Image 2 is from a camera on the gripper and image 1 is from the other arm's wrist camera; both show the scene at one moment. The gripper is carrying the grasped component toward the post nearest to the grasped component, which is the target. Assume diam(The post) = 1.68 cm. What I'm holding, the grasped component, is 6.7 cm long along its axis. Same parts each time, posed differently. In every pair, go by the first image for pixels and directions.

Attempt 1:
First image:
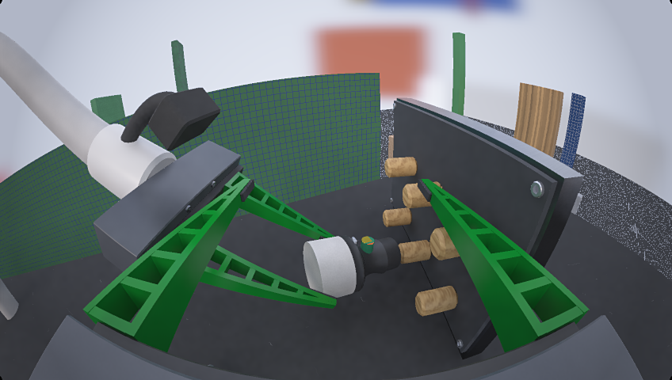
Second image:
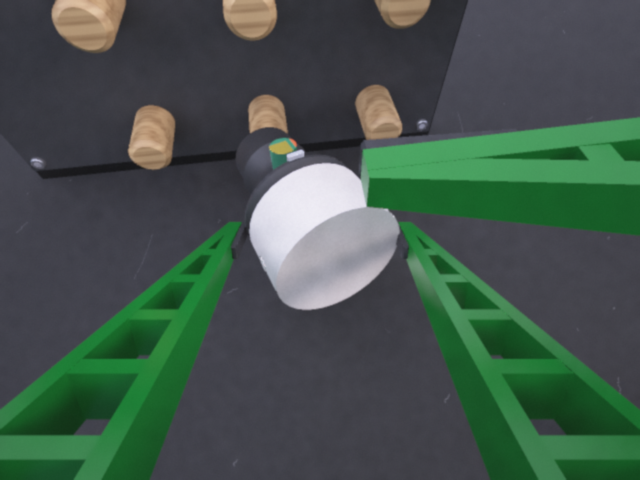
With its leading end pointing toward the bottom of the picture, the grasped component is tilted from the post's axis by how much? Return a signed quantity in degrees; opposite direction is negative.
-7

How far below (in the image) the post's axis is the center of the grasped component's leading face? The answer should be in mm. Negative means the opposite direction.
-1.8

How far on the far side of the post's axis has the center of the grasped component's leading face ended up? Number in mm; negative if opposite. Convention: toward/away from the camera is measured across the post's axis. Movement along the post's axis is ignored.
+1.6
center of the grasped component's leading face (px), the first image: (391, 252)

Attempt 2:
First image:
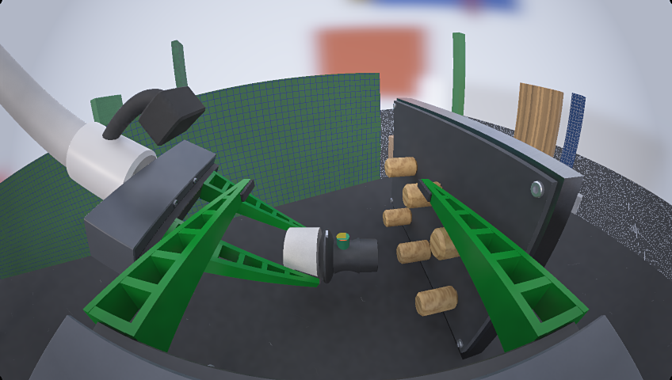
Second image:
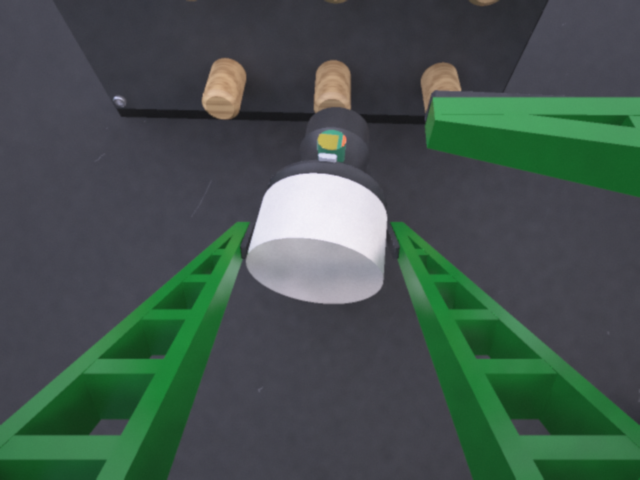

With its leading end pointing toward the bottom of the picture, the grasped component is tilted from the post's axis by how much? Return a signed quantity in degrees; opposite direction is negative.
+5

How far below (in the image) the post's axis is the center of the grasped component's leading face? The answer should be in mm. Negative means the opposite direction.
-1.4

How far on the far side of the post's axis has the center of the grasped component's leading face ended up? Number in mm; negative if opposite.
-5.4
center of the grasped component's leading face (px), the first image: (376, 255)

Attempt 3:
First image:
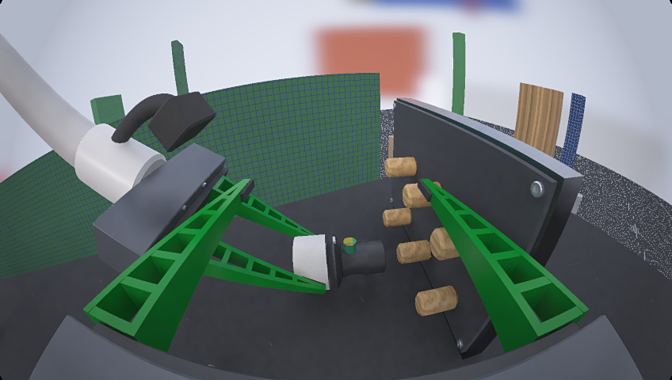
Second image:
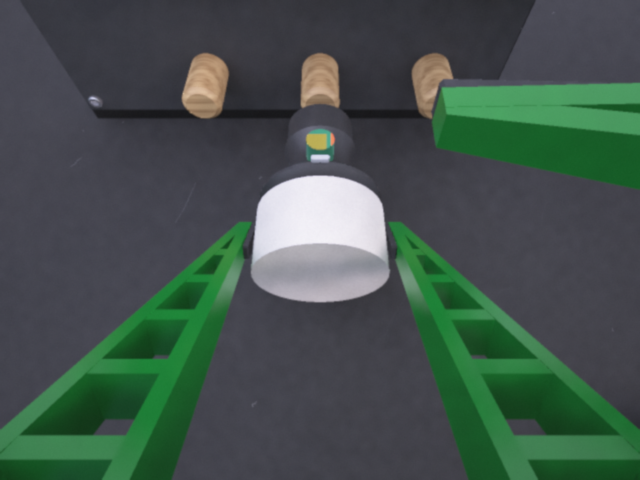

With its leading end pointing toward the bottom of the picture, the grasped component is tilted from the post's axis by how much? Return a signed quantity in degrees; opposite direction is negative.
0

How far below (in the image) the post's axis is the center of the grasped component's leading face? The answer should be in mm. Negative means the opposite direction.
0.0

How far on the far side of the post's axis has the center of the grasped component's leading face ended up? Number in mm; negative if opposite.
0.0
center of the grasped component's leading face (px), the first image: (382, 256)

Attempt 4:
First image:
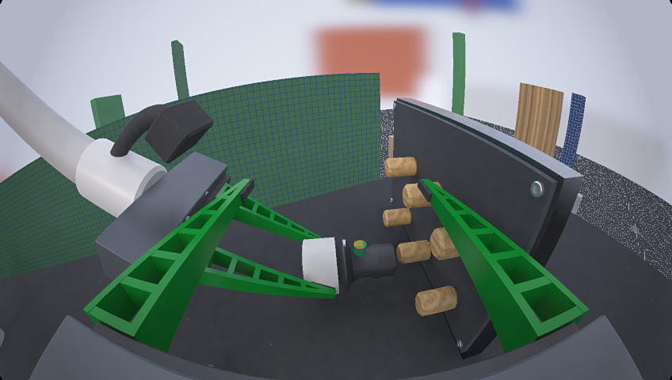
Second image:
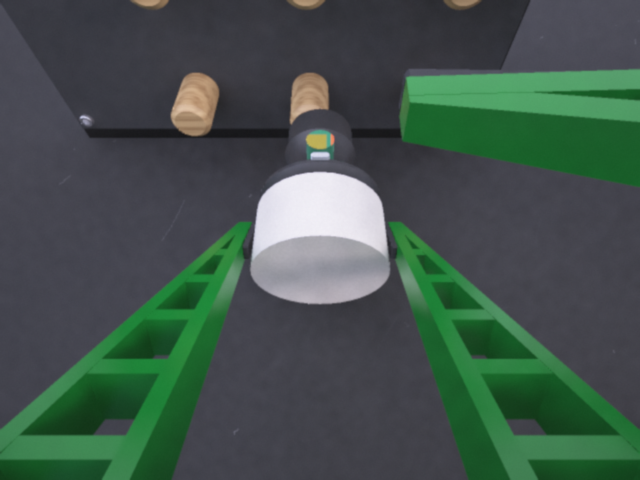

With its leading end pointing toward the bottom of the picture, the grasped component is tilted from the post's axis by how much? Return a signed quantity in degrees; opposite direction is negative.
0

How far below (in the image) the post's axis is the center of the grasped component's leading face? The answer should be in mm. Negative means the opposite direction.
+3.3

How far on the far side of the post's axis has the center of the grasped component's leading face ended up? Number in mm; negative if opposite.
-3.2
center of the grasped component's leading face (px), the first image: (391, 259)
